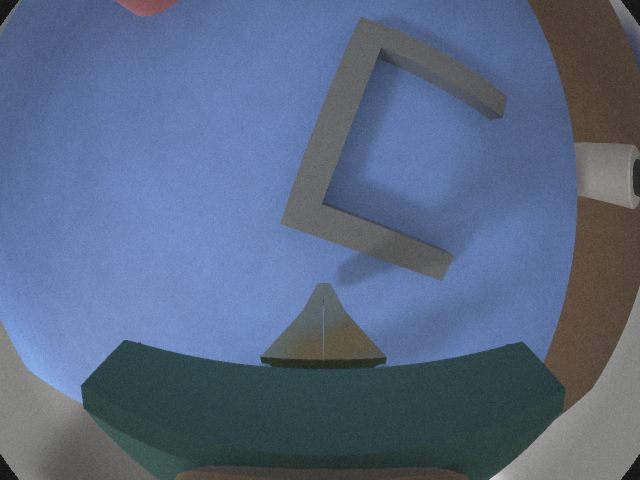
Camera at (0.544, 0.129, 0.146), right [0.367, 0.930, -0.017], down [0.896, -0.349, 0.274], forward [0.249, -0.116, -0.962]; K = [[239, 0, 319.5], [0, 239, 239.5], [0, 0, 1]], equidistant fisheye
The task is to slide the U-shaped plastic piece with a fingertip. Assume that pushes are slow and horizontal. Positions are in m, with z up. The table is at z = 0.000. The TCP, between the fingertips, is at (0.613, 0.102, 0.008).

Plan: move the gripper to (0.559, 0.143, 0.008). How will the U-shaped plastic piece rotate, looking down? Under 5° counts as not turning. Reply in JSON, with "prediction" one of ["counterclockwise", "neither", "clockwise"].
{"prediction": "neither"}

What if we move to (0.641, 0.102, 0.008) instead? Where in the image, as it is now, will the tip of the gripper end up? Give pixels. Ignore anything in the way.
(338, 324)
